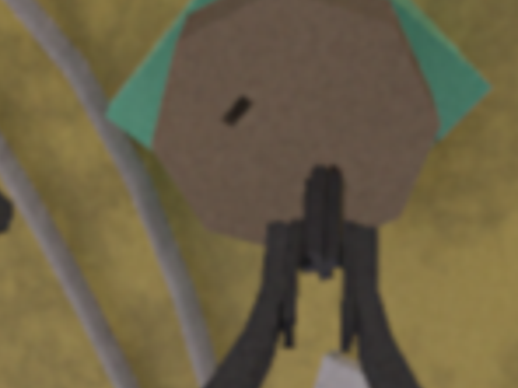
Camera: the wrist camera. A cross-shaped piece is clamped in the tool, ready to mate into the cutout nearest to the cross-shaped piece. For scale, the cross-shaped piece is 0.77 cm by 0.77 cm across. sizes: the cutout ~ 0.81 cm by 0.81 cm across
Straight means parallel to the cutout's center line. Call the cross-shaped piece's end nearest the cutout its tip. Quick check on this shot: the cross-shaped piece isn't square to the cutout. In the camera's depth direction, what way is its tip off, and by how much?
Toward the camera, 12°

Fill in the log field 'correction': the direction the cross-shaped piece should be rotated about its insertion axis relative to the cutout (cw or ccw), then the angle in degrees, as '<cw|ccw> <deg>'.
ccw 32

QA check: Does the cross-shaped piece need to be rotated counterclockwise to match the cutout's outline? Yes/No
Yes

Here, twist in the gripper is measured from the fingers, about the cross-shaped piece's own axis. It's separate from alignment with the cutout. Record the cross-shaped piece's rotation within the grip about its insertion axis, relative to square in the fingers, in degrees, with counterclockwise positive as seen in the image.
+19°

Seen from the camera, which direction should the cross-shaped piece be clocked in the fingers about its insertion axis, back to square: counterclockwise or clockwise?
clockwise

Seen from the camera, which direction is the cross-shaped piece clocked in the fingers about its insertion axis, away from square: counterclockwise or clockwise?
counterclockwise

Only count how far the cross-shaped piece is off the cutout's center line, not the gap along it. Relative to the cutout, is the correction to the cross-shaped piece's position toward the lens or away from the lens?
Away from the lens
